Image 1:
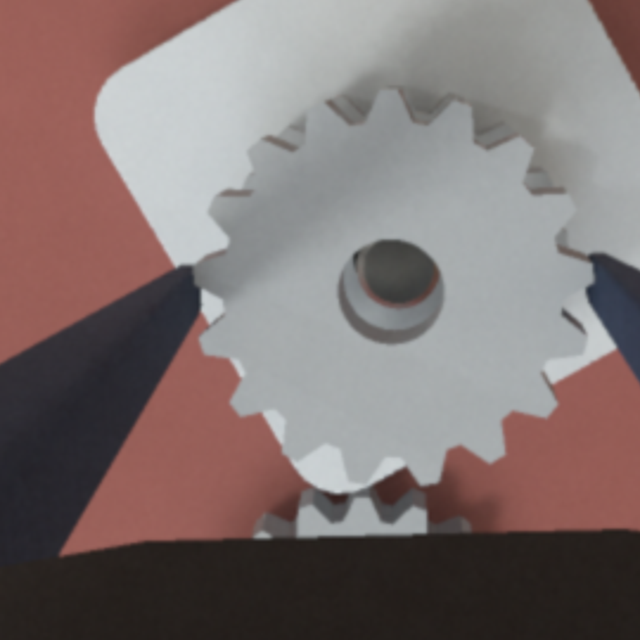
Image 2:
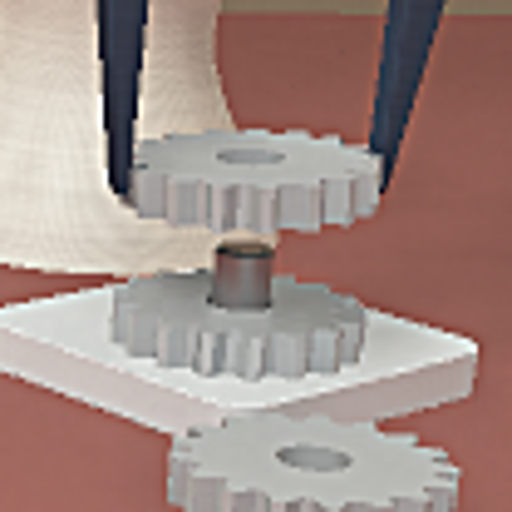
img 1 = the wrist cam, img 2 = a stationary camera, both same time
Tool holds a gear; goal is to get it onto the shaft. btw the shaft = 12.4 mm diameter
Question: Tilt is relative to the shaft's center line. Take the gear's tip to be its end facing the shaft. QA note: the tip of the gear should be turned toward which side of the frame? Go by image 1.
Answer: Left
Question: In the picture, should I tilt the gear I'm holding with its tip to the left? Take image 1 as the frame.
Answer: Yes
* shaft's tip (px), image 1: [398, 268]
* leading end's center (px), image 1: [394, 280]
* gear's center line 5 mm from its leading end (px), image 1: [392, 286]
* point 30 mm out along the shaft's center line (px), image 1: [400, 308]
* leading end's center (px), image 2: [247, 200]
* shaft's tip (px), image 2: [245, 246]
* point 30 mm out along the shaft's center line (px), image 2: [261, 99]
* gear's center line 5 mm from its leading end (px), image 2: [248, 176]
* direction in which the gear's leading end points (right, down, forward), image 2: [0.02, 0.90, 0.44]
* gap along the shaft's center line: 9.5 mm
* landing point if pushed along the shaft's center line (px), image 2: [242, 246]
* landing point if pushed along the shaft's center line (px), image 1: [394, 268]
